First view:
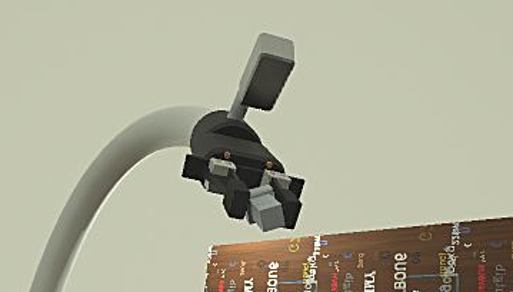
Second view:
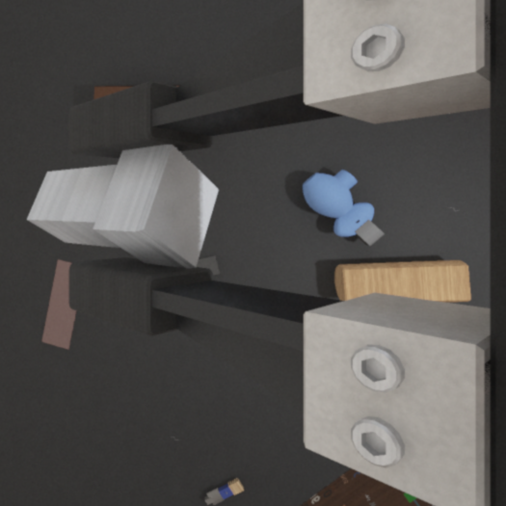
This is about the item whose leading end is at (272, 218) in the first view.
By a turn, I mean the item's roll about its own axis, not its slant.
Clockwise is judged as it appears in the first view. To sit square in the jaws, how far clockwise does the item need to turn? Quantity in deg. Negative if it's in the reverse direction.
27

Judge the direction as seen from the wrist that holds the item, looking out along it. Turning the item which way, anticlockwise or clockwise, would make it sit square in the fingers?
anticlockwise

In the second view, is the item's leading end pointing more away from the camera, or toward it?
away
